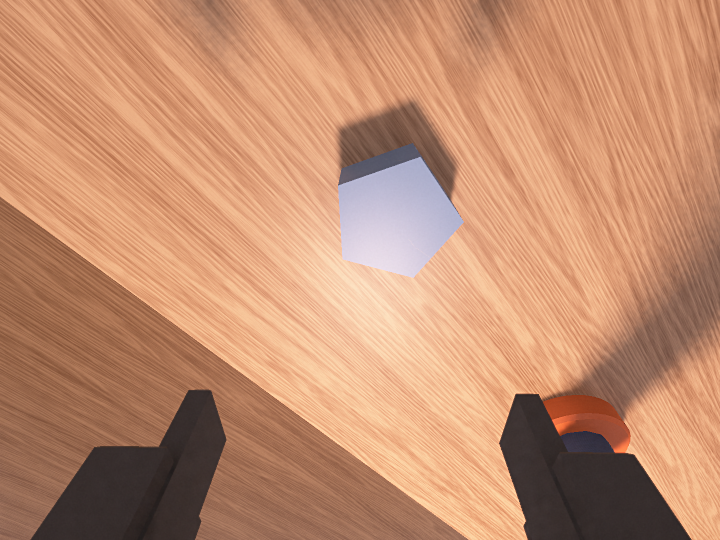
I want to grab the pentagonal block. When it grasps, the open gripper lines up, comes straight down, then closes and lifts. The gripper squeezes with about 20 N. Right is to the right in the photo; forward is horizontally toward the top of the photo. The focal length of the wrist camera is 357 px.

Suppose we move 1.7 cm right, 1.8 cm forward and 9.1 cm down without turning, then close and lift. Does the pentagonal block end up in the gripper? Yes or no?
No

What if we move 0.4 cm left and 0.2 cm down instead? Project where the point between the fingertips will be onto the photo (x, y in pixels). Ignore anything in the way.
(347, 409)

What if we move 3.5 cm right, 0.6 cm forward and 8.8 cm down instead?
(434, 254)

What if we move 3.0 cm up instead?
(361, 527)

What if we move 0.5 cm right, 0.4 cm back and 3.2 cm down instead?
(377, 346)

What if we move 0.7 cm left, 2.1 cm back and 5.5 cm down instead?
(348, 338)

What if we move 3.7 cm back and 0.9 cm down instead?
(362, 457)

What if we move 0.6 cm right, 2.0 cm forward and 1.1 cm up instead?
(385, 398)

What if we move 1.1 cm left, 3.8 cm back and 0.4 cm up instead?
(329, 496)
